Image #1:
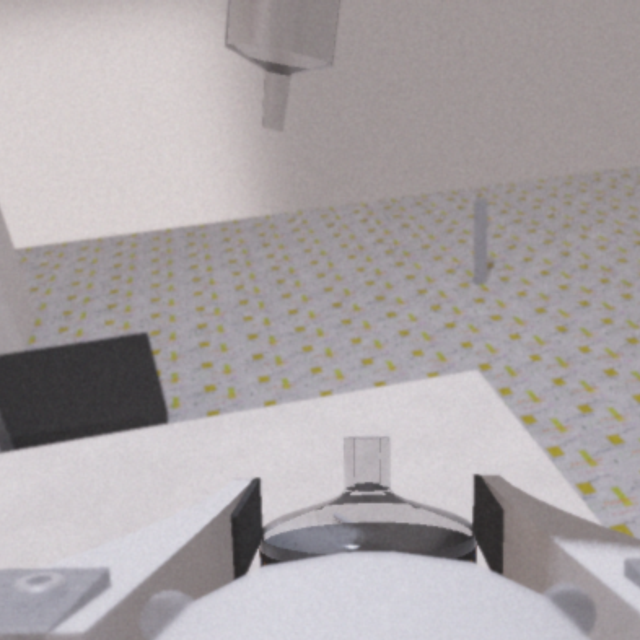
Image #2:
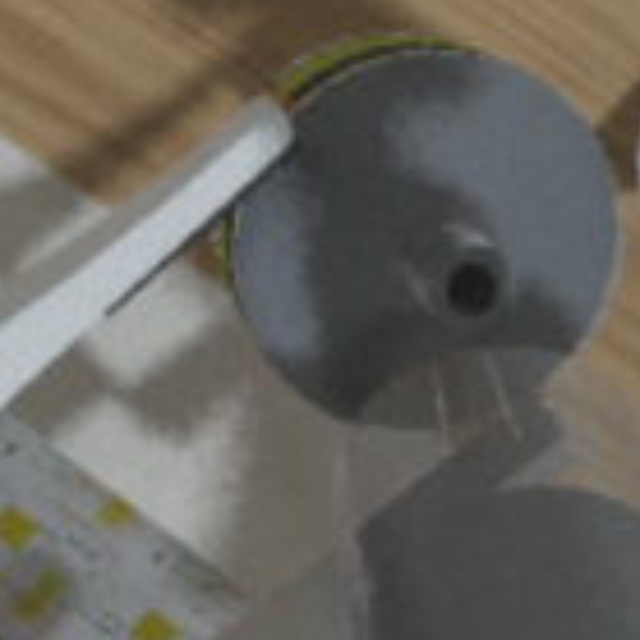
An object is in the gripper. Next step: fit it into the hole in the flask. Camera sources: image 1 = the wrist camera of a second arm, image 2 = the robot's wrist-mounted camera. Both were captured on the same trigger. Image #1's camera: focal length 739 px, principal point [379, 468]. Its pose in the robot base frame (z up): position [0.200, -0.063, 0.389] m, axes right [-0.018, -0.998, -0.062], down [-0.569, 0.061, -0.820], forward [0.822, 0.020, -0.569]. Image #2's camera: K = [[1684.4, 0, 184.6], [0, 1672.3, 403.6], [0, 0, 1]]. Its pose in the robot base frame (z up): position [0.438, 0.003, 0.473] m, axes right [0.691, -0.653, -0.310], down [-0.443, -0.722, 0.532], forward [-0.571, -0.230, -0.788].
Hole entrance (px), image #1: [366, 437]
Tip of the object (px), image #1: [272, 129]
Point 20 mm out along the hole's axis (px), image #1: [365, 353]
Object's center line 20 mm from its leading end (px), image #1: [282, 27]
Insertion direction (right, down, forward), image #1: [0.01, 0.99, 0.12]
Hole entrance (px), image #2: [472, 289]
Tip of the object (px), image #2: [463, 373]
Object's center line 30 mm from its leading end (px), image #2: [529, 625]
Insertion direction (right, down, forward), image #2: [-0.08, -0.30, 0.95]
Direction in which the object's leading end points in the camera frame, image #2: [-0.01, -0.56, 0.83]
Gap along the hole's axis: 68.9 mm
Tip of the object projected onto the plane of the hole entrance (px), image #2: [322, 211]
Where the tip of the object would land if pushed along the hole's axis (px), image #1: [281, 441]
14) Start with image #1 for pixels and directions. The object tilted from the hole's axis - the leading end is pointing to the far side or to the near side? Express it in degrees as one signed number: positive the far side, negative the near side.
+15
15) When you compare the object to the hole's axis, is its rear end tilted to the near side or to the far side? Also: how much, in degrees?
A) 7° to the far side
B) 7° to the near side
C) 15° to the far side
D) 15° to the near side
D
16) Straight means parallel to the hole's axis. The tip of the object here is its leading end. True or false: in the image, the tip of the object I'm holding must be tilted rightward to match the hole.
True
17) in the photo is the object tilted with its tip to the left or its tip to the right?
left
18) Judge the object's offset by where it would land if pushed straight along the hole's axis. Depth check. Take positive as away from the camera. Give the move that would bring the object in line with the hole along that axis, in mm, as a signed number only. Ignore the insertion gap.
+5.9
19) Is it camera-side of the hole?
Yes.
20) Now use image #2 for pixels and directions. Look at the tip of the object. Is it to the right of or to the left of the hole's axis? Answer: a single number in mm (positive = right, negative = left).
-18.6
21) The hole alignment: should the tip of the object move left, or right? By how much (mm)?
Right, 18.6 mm
